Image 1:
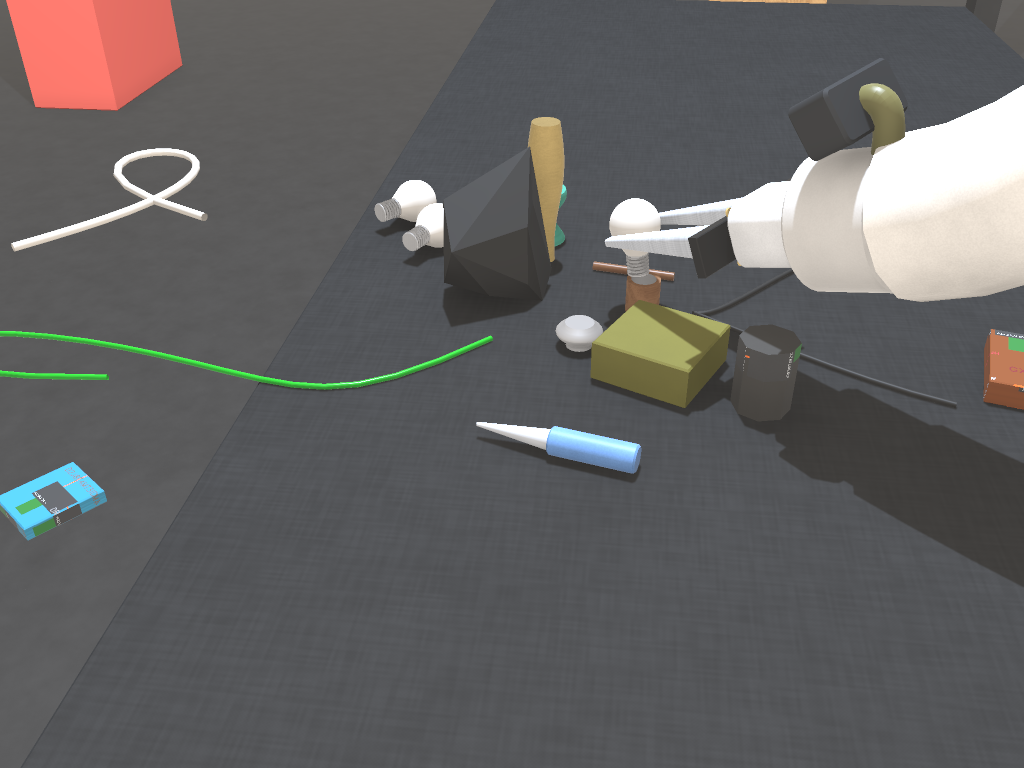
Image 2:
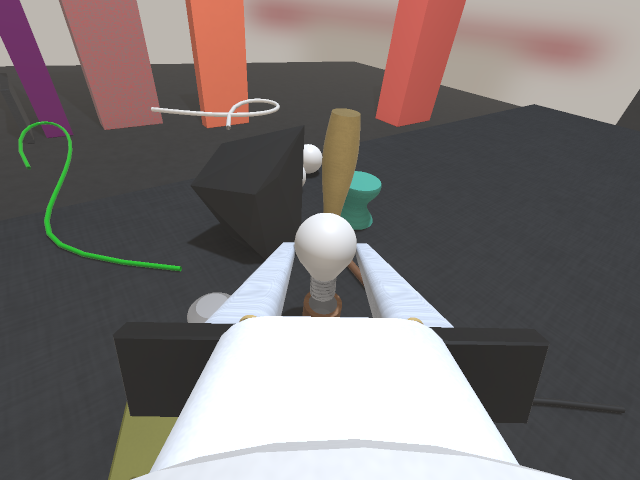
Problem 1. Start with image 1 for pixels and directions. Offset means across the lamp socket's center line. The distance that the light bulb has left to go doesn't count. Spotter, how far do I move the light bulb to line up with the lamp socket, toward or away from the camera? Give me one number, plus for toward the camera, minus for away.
+2.2 mm
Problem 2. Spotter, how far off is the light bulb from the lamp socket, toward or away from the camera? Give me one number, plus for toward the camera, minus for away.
-2.2 mm
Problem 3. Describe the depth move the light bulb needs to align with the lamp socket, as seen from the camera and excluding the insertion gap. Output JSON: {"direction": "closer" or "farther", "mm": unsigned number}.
{"direction": "closer", "mm": 2.2}
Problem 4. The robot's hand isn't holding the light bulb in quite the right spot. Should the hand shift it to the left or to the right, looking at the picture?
It should shift it to the right.
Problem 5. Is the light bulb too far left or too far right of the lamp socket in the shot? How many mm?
Left, 3.6 mm
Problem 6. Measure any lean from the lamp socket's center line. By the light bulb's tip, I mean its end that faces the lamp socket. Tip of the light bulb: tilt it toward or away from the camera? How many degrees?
Away, 2°
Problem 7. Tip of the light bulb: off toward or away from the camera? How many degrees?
Toward, 2°
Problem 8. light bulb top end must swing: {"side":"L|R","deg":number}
{"side":"R","deg":7}
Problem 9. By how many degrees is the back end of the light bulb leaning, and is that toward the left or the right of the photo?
7°, toward the left.
